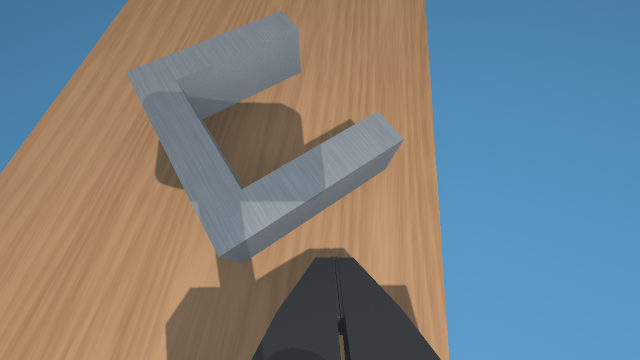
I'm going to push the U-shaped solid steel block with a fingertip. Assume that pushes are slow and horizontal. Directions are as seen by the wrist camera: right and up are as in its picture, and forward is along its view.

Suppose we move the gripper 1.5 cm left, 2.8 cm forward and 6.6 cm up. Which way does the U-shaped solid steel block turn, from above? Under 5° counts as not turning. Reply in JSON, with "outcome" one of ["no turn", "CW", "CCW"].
{"outcome": "CCW"}
